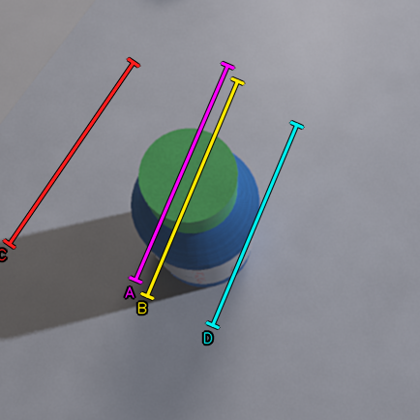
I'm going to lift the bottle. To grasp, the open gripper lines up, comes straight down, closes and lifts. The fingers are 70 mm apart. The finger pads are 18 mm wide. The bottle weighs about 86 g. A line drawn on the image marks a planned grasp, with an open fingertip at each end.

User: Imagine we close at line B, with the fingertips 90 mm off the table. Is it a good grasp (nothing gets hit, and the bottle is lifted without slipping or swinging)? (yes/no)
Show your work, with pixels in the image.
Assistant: Open fingertips: [147, 296] and [237, 81]
Way in: clear.
The fingers overlap it by 5 mm from their tips.
Width at the pads: 27 mm
Once gripped, the pads press on it head-on.
Weight: about 86 g
Center of mass: [199, 219], 2 mm horizontally from the middle of where it's gripped
The pads can hold that.
Answer: yes
